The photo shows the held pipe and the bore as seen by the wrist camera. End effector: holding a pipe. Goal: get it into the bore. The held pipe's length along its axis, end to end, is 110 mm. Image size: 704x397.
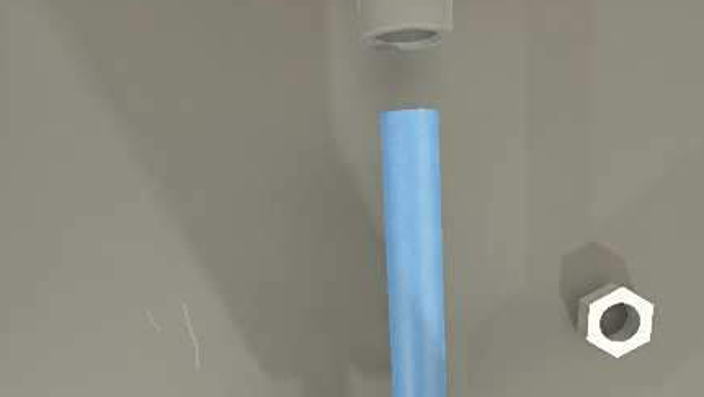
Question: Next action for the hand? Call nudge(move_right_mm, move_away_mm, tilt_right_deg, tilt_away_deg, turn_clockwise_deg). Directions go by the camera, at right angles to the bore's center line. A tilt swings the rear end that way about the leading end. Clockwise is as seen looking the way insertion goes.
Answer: nudge(0.0, 0.1, 0, 0, 0)
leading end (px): (408, 113)
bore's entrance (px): (406, 39)
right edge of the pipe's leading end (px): (438, 111)
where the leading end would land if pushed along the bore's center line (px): (406, 39)
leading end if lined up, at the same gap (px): (408, 113)
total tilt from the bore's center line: 0°
